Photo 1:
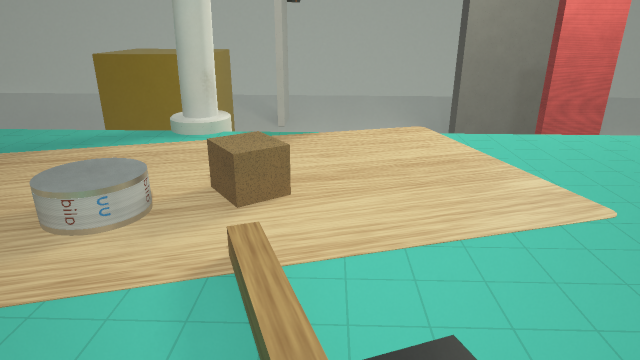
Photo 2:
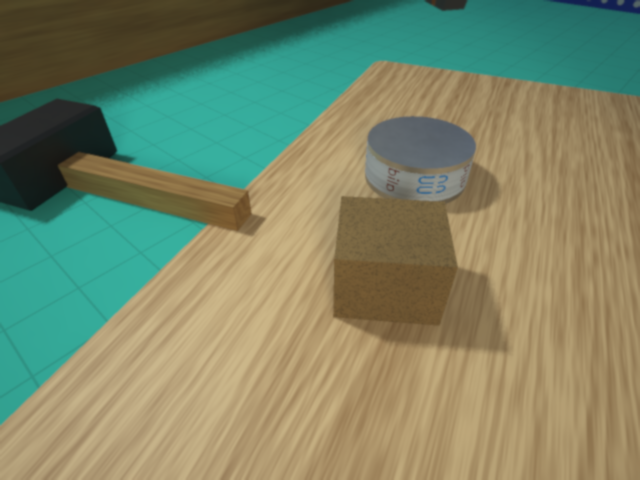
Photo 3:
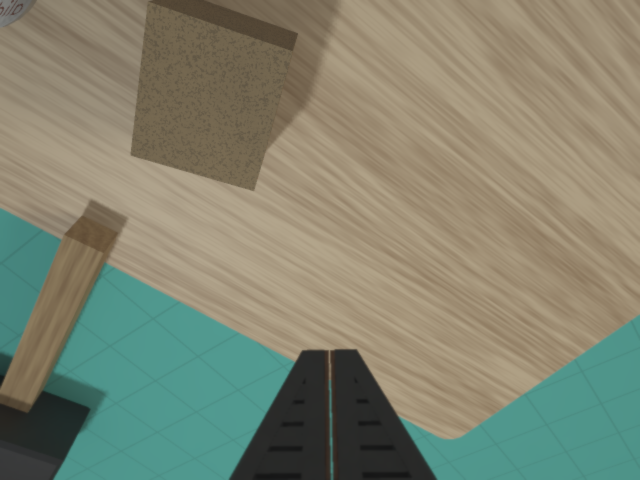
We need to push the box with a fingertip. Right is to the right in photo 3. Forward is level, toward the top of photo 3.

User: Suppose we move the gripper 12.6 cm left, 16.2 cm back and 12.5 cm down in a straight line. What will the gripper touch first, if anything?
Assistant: Nothing
